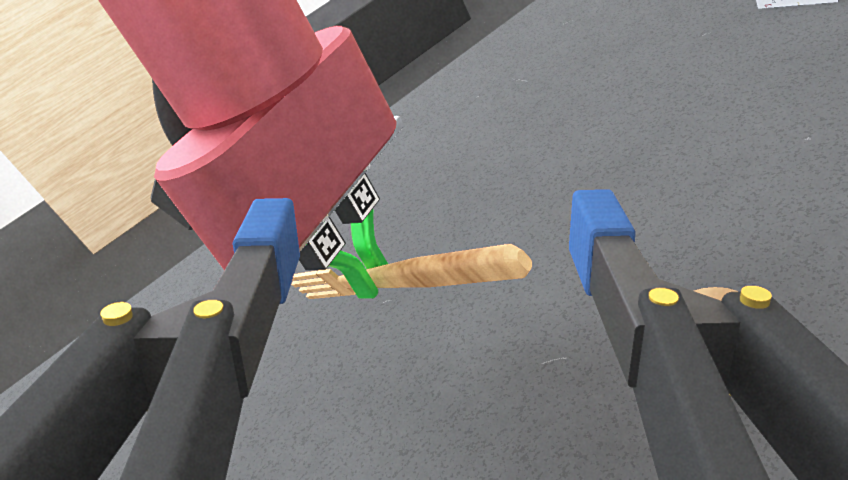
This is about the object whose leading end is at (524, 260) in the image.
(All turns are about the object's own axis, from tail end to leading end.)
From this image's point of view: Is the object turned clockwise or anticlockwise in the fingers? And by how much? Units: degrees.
Anticlockwise, 11°

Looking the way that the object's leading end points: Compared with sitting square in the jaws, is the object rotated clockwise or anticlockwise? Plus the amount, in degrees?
Clockwise, 11°

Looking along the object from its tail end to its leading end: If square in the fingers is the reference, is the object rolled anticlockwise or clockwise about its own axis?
Clockwise
